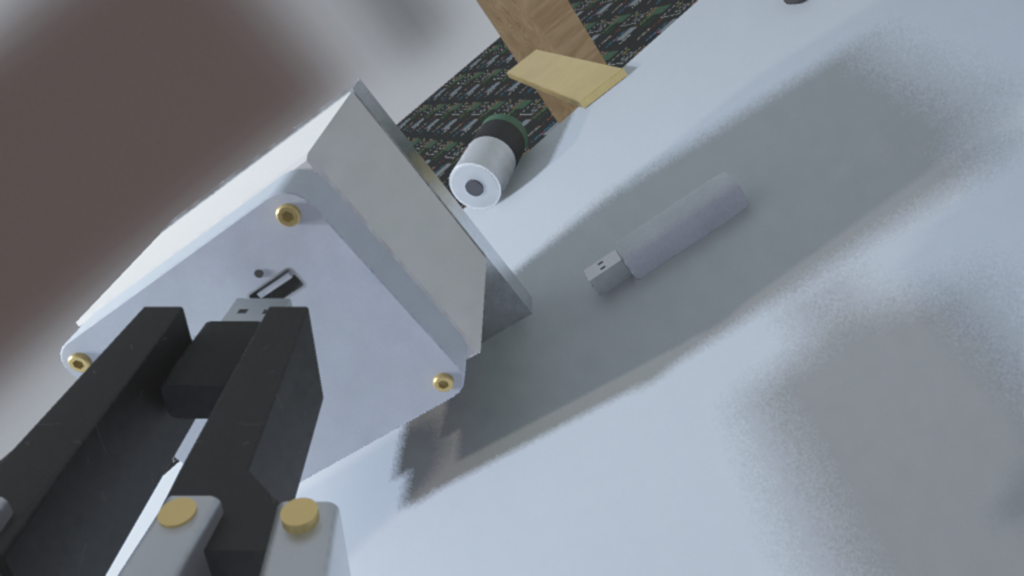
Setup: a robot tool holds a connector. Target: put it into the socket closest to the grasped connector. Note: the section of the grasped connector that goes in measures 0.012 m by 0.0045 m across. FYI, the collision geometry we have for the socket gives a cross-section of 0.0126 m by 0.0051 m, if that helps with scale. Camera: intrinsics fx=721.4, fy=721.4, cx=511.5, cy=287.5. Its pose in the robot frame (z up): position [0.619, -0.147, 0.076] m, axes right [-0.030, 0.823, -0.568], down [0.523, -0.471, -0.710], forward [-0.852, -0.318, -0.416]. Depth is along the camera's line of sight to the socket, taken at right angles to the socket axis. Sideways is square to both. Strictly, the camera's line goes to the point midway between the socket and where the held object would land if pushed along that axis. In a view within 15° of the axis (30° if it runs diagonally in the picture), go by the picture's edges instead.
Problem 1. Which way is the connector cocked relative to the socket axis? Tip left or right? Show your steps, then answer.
Tip at (265, 306)
30 mm back along its center line: (213, 390)
If it were straight, that would be at (217, 393)
The difference has a component of 4.9 px left
At about 5.74 px/mm, that's 4.9 / 5.74 = 0.9 mm
Its tail end leans asin(0.9 / 30) = 2° that way, so its tip points right
Answer: Right
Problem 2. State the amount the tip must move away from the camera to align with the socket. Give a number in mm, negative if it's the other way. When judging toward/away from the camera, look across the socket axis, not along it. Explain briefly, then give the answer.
Tip at (265, 306), socket at (276, 290)
Gap along the axis ≈ 6.2 mm
Pushed straight in, it lands at (273, 292)
Its miss has a component of 2.7 px away from the camera
Scale that way ≈ 3.67 px/mm
Offset = 2.7 / 3.67 = 0.7 mm
Answer: -0.7
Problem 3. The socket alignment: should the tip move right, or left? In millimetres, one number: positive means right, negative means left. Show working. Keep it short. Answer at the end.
Tip at (265, 306), socket at (276, 290)
Gap along the axis ≈ 6.2 mm
Pushed straight in, it lands at (273, 292)
Its miss has a component of 1.2 px left
Scale that way ≈ 4.62 px/mm
Offset = 1.2 / 4.62 = 0.3 mm
Answer: 0.3
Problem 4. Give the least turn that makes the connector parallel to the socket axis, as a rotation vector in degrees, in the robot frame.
[0, 2, 0]
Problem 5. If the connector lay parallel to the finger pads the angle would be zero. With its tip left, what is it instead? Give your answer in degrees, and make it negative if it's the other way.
-1
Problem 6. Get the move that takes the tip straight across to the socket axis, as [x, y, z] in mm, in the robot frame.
[0.0, 0.8, 0.0]
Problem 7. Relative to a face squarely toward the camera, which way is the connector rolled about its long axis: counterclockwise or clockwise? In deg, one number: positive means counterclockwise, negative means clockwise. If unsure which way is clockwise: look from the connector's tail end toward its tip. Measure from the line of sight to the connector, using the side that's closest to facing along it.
35
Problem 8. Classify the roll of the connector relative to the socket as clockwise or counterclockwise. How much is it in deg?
Clockwise, 35°
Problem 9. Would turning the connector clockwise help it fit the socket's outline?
No.
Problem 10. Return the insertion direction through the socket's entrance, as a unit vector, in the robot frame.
[-1.00, -0.04, 0.00]
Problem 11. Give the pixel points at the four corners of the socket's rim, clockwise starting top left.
(247, 296), (288, 268), (304, 284), (263, 311)
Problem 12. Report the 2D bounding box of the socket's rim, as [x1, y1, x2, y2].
[247, 268, 304, 311]
